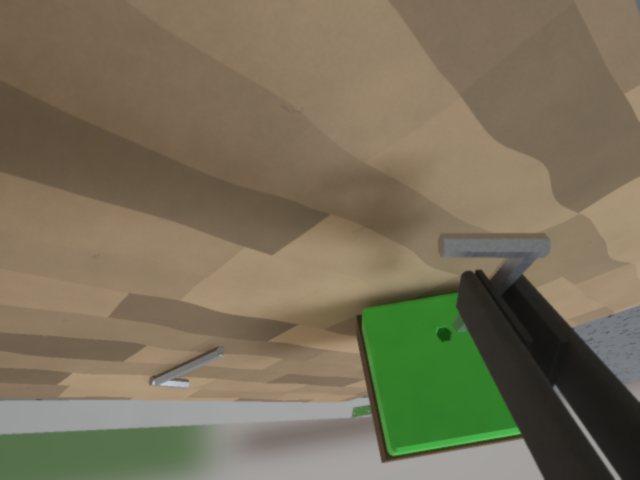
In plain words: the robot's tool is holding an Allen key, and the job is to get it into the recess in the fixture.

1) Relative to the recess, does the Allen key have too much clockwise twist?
Yes.

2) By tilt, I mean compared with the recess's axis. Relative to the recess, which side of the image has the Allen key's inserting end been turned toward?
Left

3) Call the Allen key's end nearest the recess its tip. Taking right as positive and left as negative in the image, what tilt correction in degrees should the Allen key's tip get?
3.1°

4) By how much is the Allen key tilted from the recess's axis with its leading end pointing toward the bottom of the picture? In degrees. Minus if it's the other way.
-1.3

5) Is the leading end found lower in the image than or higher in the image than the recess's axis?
lower

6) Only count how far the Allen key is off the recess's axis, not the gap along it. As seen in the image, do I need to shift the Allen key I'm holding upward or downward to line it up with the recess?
upward
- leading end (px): x=459, y=325
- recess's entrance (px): x=444, y=333
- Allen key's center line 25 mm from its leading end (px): x=479, y=303
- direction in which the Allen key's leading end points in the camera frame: [0.03, 0.50, 0.86]
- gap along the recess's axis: 24 mm
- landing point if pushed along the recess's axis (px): x=447, y=343
